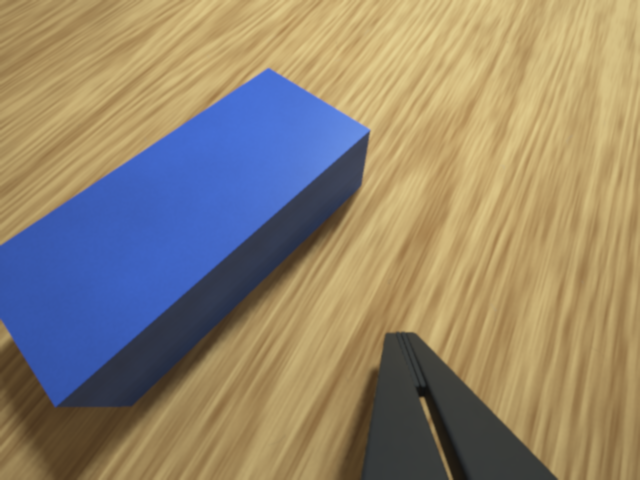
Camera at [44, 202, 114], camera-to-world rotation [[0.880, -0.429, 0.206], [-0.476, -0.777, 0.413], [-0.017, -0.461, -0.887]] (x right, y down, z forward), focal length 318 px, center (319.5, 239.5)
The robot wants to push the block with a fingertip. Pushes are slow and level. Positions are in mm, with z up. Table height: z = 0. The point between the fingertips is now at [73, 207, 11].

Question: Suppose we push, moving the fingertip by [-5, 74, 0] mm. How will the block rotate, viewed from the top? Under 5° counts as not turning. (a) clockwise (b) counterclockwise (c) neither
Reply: b
